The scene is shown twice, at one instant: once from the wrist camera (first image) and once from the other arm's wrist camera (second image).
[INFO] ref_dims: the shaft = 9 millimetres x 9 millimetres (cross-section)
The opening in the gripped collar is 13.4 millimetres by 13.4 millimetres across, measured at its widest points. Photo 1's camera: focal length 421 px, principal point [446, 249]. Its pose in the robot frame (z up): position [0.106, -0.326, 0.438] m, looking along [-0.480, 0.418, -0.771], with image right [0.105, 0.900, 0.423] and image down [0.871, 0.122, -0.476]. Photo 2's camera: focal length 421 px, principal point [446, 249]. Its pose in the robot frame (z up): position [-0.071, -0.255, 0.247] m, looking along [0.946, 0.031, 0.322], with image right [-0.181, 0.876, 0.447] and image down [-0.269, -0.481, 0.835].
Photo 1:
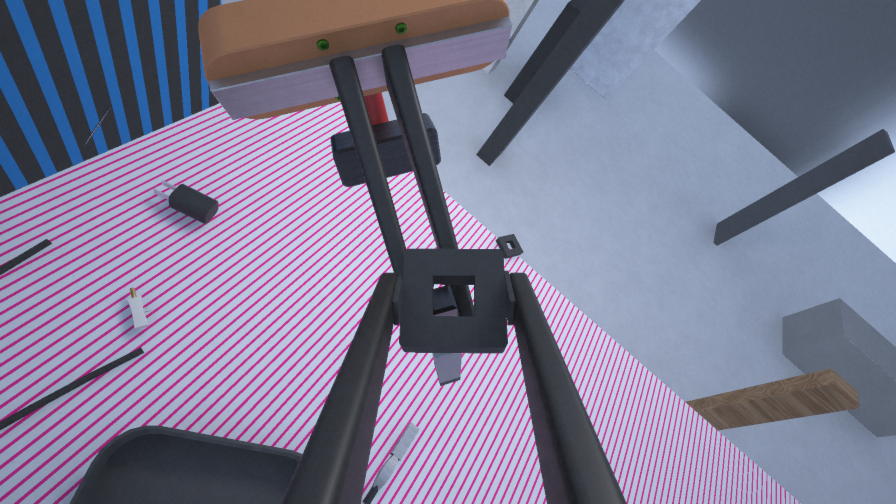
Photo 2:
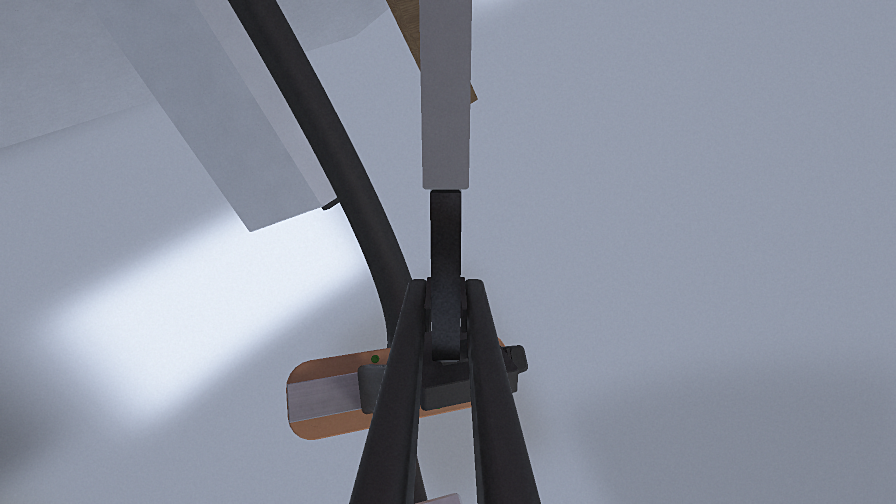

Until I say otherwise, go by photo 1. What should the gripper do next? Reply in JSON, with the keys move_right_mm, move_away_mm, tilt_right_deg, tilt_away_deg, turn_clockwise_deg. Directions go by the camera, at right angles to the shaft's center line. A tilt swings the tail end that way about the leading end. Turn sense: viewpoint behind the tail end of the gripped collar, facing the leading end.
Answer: {"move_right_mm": -4.2, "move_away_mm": 2.1, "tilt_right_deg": 0, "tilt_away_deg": 0, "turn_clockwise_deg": -17}
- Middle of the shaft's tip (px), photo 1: [440, 298]
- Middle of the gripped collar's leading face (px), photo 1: [453, 303]
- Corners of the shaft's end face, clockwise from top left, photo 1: [428, 292], [447, 287], [453, 304], [433, 310]
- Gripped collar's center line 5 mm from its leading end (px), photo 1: [453, 298]
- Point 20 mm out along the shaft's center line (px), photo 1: [438, 275]
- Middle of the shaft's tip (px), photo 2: [445, 355]
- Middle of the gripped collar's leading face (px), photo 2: [456, 351]
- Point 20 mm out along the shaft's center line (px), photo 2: [445, 405]
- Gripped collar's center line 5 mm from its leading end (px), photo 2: [456, 364]
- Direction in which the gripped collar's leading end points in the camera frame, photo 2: [0.00, -0.95, -0.32]
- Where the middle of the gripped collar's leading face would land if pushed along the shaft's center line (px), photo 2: [456, 351]
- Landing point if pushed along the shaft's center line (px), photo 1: [453, 304]
